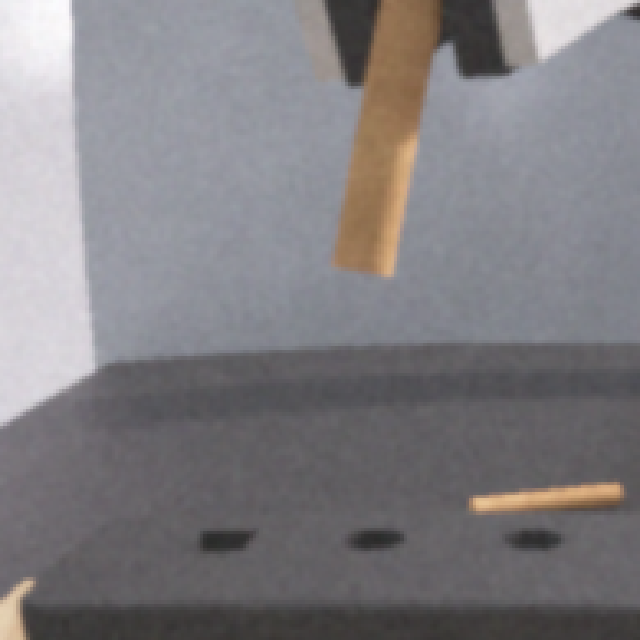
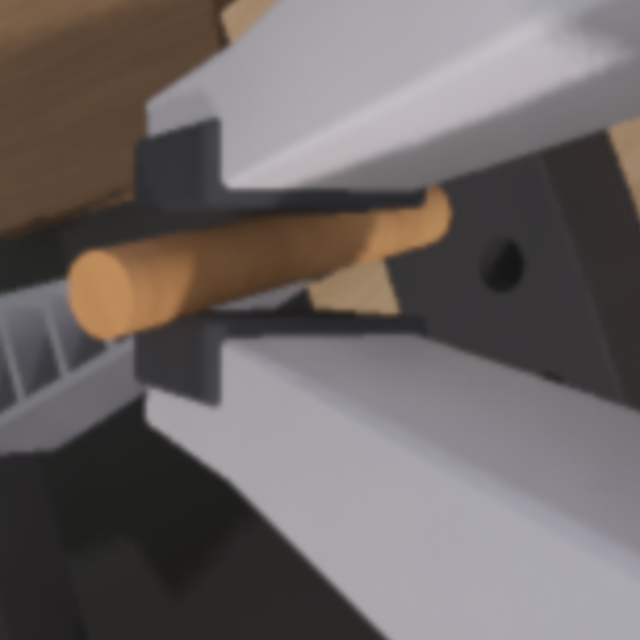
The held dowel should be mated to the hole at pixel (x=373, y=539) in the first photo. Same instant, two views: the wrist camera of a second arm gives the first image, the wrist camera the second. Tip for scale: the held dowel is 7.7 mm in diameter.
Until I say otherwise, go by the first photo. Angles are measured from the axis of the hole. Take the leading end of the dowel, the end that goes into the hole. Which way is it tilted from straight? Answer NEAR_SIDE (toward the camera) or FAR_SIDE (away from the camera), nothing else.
NEAR_SIDE
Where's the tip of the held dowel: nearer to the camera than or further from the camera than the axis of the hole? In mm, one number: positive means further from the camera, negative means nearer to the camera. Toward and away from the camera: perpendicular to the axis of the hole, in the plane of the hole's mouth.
+12.2
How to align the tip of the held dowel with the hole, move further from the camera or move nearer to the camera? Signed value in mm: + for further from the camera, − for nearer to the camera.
-12.2
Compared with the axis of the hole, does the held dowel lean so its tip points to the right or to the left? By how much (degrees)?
Left, 11.9°
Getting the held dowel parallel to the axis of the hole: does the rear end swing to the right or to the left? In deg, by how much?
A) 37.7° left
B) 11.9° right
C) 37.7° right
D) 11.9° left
D
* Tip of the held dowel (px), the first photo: (361, 270)
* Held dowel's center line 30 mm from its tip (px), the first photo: (405, 41)
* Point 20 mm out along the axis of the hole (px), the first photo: (365, 379)
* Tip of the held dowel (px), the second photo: (420, 211)
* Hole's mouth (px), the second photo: (501, 264)
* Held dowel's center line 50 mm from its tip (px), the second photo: (148, 282)
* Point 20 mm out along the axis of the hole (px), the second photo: (414, 265)
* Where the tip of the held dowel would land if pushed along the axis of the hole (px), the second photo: (562, 216)
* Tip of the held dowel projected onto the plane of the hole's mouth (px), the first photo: (372, 509)
